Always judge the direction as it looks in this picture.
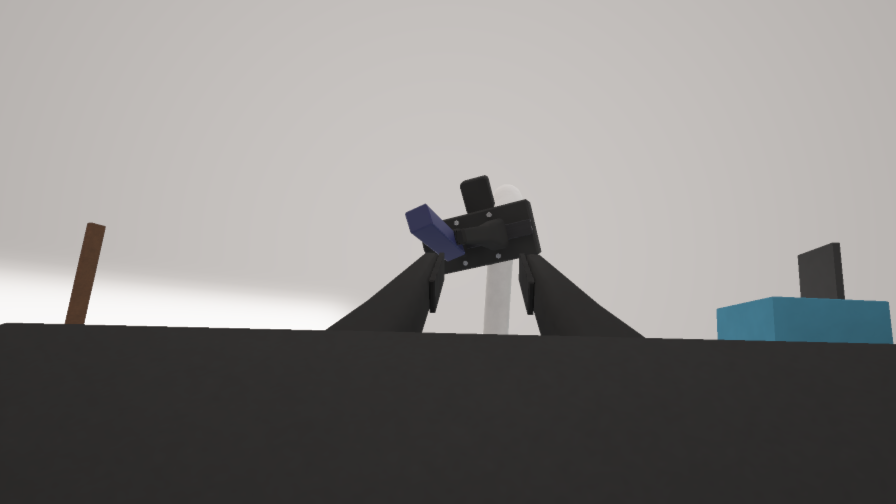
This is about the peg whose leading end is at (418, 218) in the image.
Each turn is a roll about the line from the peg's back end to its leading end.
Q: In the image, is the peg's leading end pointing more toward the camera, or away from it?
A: toward

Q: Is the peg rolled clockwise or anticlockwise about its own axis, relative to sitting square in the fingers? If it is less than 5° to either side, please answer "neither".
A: anticlockwise

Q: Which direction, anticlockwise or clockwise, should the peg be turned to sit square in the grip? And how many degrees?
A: clockwise, 11°
